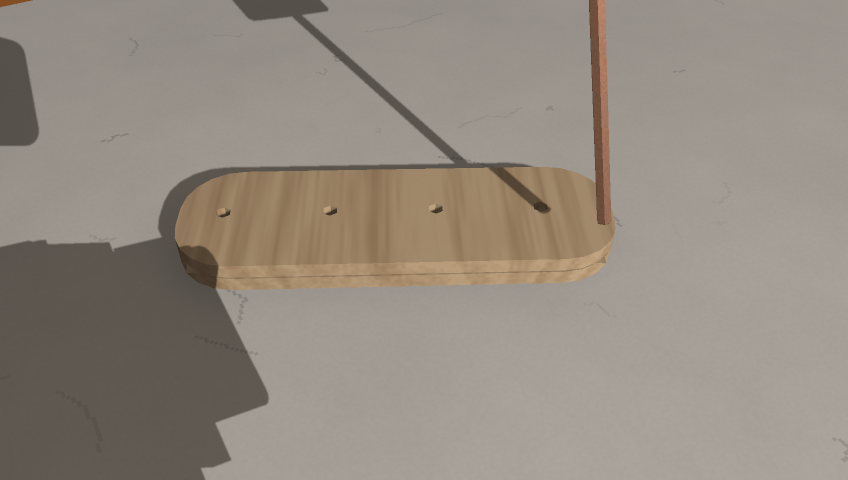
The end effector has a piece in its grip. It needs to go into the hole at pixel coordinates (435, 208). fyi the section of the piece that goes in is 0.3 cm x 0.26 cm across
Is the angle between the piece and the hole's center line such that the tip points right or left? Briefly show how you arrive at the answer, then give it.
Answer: Tip at (604, 222)
30 mm back along its center line: (599, 74)
If it were straight, that would be at (633, 90)
The difference has a component of 31.9 px left
At about 5.81 px/mm, that's 31.9 / 5.81 = 5.5 mm
Its tail end leans asin(5.5 / 30) = 11° that way, so its tip points right
Answer: Right

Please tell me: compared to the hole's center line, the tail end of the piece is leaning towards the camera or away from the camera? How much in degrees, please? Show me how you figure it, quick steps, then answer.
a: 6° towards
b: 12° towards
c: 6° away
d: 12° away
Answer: If it were straight, the piece would be seen about 50° from end-on
It's seen about 62° from end-on
Its tail end leans 62 - 50 = 12° away from the camera, so its tip points towards the camera
Answer: d

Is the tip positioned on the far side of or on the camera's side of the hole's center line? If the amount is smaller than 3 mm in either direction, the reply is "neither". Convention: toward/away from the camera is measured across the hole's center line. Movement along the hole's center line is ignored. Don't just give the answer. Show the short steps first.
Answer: Tip at (604, 222), hole at (435, 208)
Gap along the axis ≈ 8.8 mm
Pushed straight in, it lands at (597, 254)
Its miss has a component of 27.4 px towards the camera
Scale that way ≈ 3.13 px/mm
Offset = 27.4 / 3.13 = 8.8 mm
Answer: Camera's side

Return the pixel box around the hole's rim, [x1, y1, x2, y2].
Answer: [428, 203, 442, 213]
